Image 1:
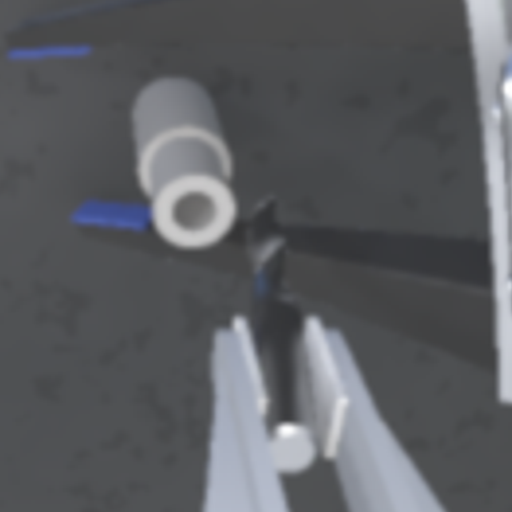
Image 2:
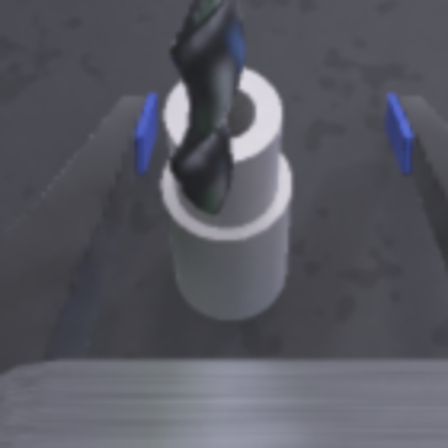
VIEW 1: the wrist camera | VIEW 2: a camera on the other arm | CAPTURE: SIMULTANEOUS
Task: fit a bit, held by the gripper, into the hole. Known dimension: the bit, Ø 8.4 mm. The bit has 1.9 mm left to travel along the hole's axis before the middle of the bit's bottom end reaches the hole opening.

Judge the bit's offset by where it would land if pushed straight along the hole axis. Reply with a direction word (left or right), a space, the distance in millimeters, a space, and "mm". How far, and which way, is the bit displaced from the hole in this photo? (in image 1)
right 14.2 mm
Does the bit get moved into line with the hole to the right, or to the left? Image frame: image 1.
left
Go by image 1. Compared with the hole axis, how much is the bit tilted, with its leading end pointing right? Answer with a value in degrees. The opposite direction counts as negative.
6
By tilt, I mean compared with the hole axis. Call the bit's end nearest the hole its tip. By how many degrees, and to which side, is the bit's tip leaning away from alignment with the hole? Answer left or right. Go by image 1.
6 degrees, right
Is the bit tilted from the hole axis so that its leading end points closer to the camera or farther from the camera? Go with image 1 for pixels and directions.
Farther
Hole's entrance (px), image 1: (194, 211)
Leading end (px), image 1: (265, 210)
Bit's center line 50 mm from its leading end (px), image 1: (280, 349)
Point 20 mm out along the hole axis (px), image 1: (204, 263)
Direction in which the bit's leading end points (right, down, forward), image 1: [0.13, -0.54, 0.83]
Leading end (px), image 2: (198, 193)
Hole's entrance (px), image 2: (223, 112)
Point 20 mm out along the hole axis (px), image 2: (218, 22)
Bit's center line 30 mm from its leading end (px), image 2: (208, 34)
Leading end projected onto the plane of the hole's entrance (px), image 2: (199, 200)
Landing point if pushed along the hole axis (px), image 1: (263, 206)
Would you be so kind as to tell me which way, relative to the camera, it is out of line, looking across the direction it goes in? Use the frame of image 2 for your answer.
Toward the camera
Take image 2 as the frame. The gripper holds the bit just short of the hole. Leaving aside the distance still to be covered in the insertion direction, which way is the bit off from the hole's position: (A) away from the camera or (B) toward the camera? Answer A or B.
B
